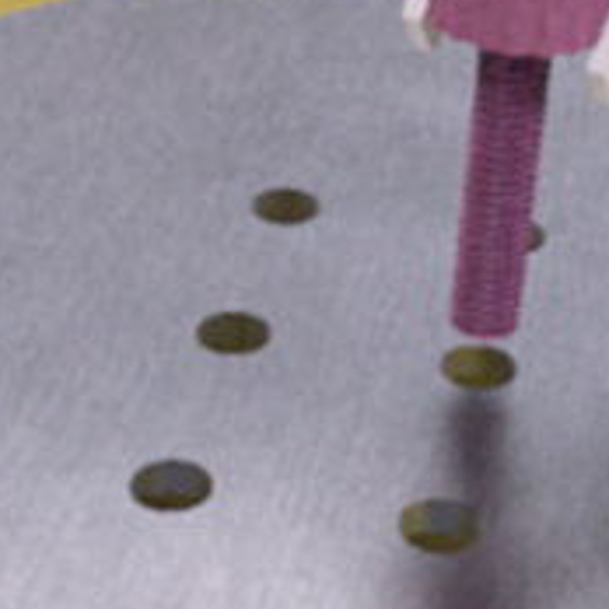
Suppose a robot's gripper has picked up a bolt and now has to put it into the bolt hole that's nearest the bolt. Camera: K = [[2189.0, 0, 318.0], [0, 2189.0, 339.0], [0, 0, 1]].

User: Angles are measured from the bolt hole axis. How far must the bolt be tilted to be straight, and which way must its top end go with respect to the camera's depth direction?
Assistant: 6 degrees, top end toward the camera
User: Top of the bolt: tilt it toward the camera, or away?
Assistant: Toward
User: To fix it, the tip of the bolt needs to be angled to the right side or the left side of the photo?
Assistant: It needs to be angled to the right side.
